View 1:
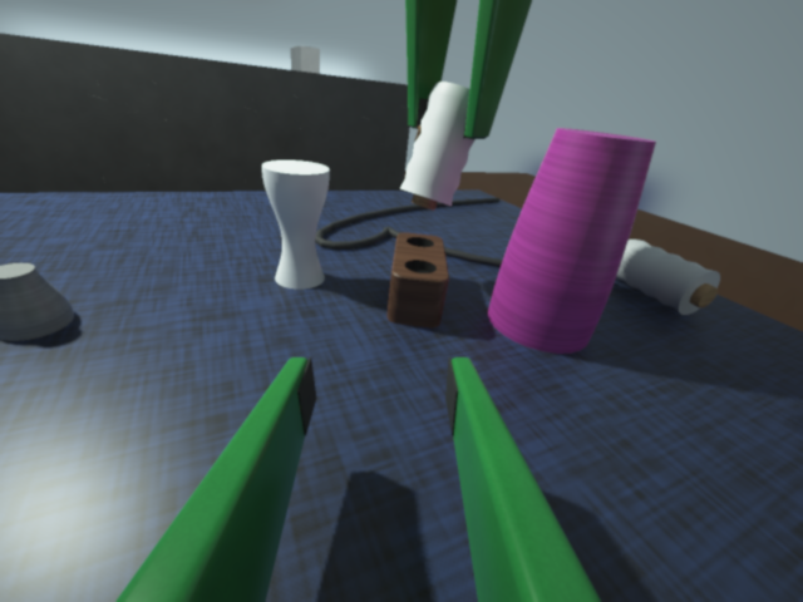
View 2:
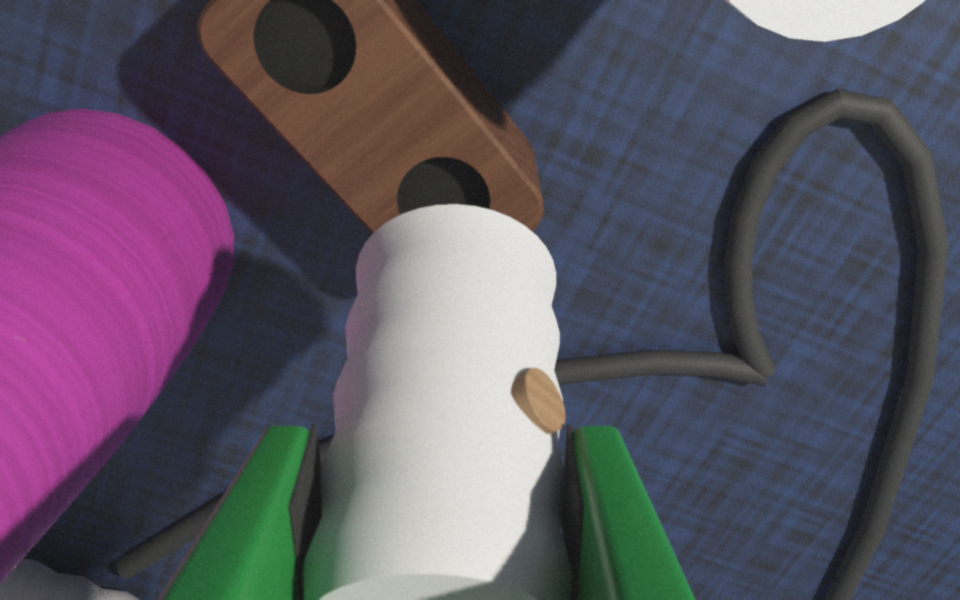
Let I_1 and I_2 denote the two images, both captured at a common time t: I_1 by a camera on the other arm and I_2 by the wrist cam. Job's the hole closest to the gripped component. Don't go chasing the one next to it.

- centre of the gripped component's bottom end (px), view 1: (422, 206)
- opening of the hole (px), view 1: (420, 242)
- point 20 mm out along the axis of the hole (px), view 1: (424, 211)
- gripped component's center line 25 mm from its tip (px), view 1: (436, 166)
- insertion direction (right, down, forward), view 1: [-0.10, 0.86, 0.51]
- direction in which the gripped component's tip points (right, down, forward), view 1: [-0.31, 0.90, 0.29]
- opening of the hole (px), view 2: (443, 201)
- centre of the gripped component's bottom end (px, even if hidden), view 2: (457, 258)
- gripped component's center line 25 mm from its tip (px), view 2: (450, 370)
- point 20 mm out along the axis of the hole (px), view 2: (439, 244)
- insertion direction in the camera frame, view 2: [0.00, -0.47, 0.88]
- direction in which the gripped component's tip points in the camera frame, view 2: [0.02, -0.72, 0.70]
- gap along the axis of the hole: 22.3 mm
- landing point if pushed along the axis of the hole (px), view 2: (460, 209)
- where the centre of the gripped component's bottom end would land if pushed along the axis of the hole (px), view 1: (418, 240)
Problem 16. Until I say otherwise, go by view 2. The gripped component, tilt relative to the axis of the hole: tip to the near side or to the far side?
near side
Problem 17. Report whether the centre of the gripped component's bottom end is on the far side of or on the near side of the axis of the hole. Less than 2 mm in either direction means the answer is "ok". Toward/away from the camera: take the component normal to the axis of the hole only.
ok
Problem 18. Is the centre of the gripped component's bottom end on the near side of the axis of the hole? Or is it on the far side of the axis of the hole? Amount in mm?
1.3 mm to the far side
